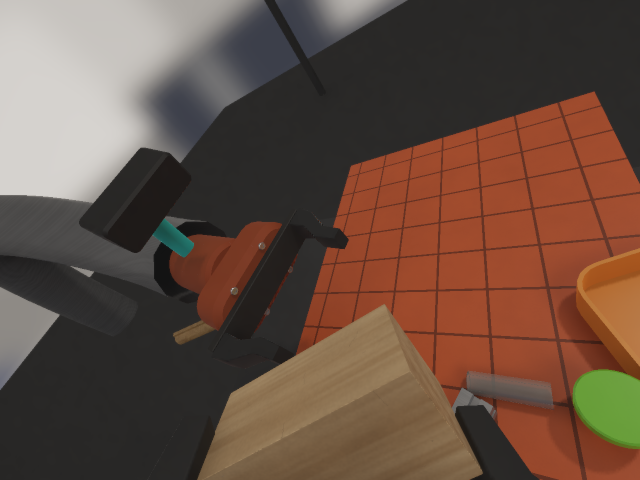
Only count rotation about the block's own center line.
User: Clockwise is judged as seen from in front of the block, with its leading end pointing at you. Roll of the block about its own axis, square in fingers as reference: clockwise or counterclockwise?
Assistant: Clockwise
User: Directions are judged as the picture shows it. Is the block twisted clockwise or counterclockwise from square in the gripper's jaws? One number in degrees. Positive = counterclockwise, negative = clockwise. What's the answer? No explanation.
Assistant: 32
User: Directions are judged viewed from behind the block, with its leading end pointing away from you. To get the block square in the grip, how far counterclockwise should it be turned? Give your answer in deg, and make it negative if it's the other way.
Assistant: -32
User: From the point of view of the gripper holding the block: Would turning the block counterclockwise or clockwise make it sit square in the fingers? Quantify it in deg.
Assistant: Clockwise, 32°
